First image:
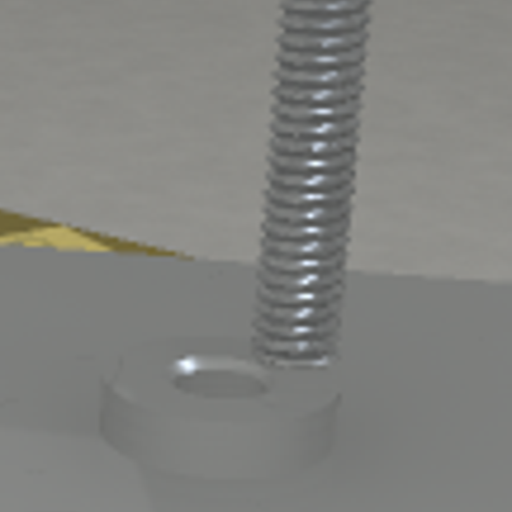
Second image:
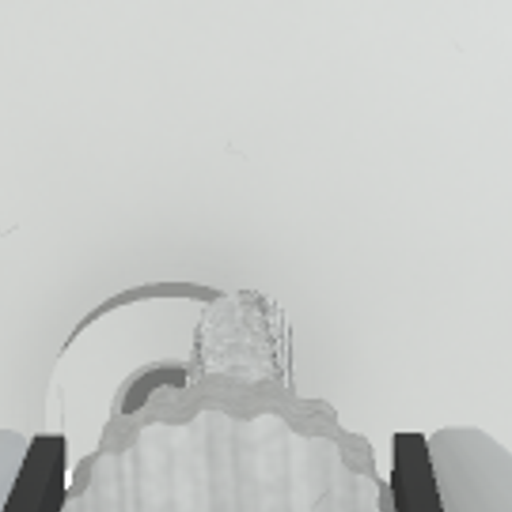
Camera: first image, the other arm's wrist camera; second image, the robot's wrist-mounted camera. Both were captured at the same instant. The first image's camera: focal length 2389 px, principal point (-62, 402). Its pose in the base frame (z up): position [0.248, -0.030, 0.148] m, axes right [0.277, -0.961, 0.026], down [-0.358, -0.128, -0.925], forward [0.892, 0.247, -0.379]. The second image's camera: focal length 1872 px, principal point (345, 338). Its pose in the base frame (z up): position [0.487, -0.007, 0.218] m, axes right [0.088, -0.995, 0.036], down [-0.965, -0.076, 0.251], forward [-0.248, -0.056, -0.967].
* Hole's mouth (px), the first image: (220, 377)
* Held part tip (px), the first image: (294, 354)
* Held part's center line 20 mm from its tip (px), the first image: (313, 138)
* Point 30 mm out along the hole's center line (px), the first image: (246, 39)
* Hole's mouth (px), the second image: (171, 417)
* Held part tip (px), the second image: (243, 335)
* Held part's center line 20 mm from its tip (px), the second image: (238, 405)
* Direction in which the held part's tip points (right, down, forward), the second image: [-0.04, -0.25, 0.97]
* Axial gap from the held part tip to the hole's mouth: 0.1 mm
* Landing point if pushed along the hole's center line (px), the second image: (243, 335)
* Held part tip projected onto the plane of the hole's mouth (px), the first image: (294, 356)

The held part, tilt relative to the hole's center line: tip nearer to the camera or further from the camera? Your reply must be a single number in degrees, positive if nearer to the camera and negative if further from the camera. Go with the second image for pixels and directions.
0

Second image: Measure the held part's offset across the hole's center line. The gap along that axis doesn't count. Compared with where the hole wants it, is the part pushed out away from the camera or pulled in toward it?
Pulled in

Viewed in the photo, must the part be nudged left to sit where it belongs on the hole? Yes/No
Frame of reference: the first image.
Yes
